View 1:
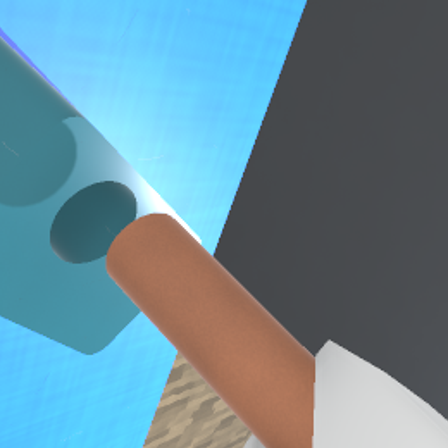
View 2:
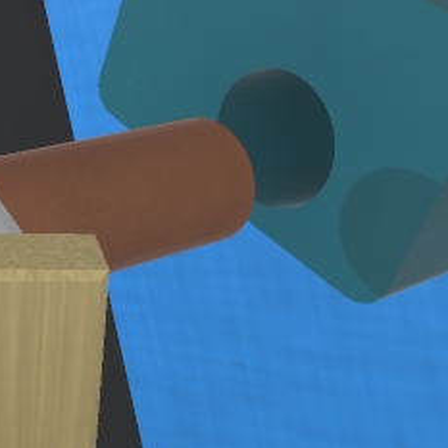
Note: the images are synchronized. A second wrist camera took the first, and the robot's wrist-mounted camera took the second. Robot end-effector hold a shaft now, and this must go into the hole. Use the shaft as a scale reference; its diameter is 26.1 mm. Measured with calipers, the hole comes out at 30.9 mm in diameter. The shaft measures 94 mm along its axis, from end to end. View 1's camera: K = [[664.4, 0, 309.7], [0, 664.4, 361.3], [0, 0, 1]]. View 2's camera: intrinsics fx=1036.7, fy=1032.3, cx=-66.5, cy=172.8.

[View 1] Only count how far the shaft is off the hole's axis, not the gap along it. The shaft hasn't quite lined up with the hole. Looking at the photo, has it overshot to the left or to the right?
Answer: It has overshot to the right.
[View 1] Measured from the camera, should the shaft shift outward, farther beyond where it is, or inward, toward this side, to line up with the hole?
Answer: Outward
